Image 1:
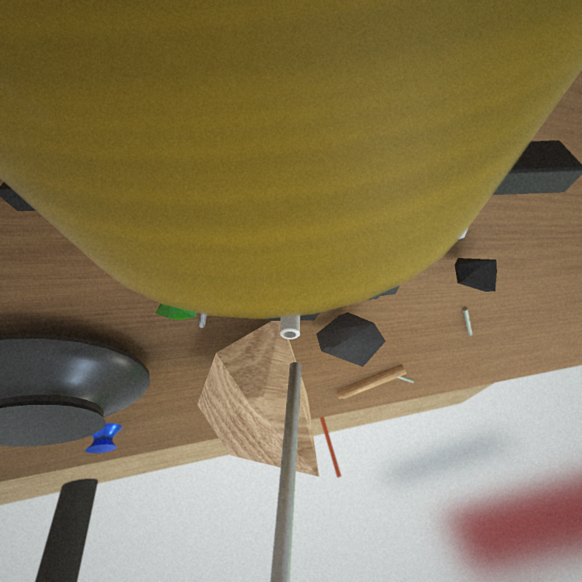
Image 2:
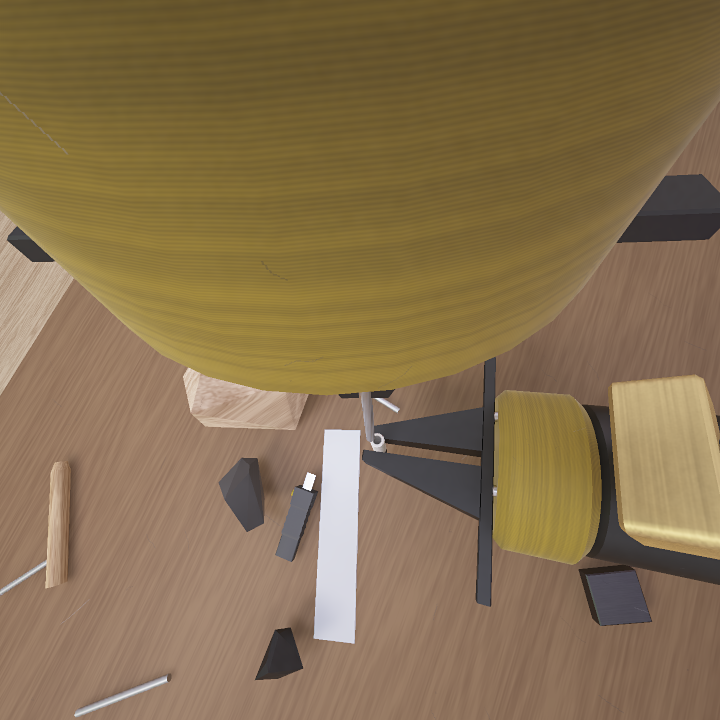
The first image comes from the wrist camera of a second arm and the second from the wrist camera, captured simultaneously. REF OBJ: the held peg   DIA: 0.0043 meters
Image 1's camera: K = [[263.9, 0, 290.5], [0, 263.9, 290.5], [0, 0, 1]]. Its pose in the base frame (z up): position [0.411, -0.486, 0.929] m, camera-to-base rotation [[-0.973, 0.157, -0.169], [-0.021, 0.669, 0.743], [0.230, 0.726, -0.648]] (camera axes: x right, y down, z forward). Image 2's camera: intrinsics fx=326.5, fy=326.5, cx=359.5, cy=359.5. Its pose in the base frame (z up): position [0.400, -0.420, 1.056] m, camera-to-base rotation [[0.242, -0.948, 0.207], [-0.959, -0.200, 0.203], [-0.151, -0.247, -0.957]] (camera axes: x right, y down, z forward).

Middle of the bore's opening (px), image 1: x=289, y=334
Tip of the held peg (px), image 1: x=295, y=365
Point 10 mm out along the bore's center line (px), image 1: x=289, y=359
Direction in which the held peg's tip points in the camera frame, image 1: [0.08, -0.73, 0.68]
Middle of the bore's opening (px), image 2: x=377, y=440
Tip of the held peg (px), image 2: x=370, y=437
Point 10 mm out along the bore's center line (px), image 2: x=375, y=434
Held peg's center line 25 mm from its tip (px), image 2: x=368, y=419
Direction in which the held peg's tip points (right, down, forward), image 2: [0.06, 0.52, 0.85]
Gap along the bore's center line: 11 mm
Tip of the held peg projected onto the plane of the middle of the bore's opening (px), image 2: x=372, y=443
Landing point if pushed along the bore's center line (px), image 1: x=296, y=337

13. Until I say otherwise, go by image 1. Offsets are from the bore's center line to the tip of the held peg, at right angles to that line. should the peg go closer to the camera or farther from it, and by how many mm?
closer to the camera, 2 mm

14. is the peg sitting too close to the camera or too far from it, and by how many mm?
too far from the camera, 2 mm

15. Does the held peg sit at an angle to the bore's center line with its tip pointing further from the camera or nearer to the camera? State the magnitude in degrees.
3 degrees further

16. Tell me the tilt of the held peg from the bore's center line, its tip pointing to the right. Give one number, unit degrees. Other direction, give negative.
4

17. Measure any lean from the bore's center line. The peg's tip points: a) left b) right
b

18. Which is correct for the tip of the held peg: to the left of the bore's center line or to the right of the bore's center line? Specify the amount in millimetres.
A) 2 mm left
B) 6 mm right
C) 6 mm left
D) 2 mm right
D

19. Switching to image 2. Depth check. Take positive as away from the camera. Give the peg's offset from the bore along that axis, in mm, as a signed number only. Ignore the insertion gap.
-1

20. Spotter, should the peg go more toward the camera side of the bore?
No
